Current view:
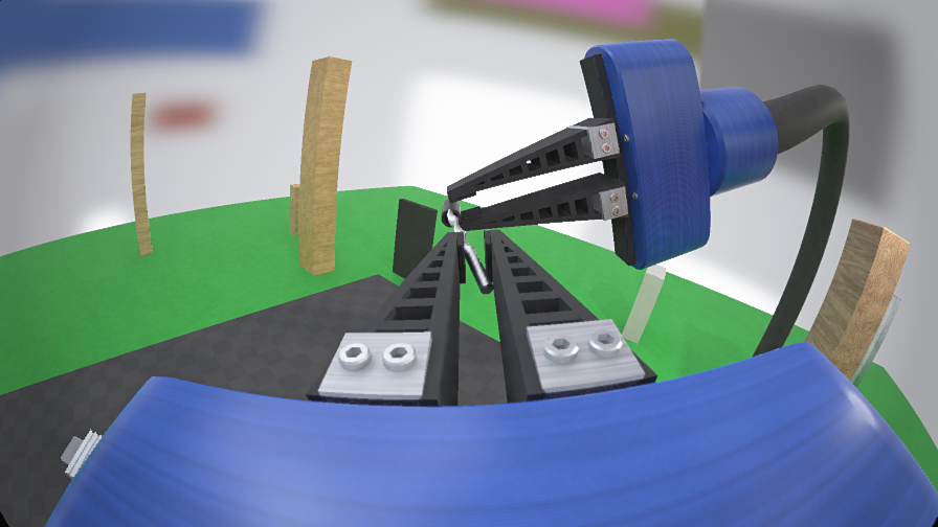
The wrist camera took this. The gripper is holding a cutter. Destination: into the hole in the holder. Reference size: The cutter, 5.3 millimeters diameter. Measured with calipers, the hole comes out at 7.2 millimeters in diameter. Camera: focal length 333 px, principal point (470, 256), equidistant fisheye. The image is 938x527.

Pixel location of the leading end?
(450, 213)
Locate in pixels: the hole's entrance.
(451, 218)
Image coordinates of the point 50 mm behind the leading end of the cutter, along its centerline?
(480, 276)
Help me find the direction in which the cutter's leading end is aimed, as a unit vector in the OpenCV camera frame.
[-0.28, -0.60, 0.75]
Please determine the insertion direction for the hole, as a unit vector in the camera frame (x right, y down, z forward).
[-0.05, -0.39, 0.92]
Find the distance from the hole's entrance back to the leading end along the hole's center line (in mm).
3 mm
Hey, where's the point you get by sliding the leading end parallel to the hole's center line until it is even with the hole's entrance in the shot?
(450, 212)
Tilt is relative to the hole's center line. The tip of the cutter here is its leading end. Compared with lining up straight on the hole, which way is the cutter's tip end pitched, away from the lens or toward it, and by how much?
Toward the lens, 14.5°
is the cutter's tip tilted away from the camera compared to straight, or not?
no
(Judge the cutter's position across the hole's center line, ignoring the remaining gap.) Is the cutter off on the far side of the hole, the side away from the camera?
No
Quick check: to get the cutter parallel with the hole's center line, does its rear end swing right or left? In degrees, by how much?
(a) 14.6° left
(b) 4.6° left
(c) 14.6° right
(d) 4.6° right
a
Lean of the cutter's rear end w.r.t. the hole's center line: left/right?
Right
